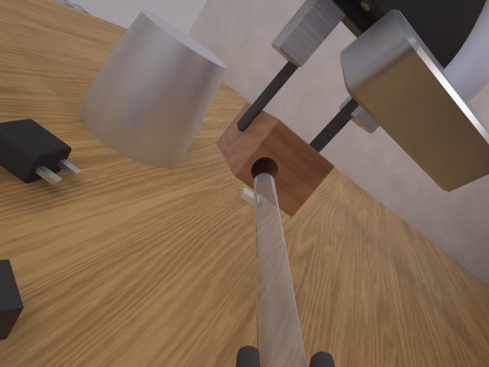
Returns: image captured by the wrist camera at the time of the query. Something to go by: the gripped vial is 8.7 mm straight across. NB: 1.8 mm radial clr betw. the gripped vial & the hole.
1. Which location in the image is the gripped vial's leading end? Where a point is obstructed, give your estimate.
[264, 182]

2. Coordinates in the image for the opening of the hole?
[264, 170]

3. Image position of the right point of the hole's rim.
[278, 169]

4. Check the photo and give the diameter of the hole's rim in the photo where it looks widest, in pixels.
28 px

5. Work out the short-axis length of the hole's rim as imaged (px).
25 px

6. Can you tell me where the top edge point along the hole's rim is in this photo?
[265, 157]

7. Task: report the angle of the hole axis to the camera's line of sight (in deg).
23°

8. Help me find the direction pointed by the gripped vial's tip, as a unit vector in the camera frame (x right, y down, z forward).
[0.03, -0.35, 0.93]

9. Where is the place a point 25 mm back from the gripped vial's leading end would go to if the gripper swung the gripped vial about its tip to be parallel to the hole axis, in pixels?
[281, 205]

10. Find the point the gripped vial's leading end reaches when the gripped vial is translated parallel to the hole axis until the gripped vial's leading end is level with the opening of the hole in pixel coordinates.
[258, 174]

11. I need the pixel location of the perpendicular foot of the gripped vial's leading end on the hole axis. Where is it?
[270, 177]

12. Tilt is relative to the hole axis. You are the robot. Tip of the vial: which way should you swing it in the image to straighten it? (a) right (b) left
b

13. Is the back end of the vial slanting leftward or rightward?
It slants leftward.

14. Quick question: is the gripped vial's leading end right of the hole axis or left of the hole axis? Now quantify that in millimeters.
Left, 2.9 mm

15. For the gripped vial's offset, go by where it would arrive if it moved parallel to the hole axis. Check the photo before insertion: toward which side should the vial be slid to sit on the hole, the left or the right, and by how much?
The right, 2.9 mm

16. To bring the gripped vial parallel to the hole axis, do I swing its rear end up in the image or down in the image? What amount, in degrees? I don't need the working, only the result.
Up, 2°

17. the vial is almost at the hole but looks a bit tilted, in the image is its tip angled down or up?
its tip is angled up.

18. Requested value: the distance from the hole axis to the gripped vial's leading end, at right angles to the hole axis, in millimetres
3.4 mm
